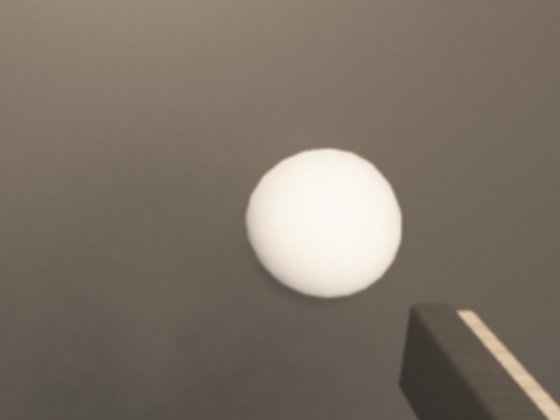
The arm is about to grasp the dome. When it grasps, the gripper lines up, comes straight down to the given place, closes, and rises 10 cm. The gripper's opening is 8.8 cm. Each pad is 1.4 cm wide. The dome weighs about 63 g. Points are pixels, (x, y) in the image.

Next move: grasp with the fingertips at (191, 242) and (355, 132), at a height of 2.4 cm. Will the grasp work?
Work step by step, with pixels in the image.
Way in: clear.
Between the pads: nothing. They close 0.6 cm to the side of it.
Answer: No.
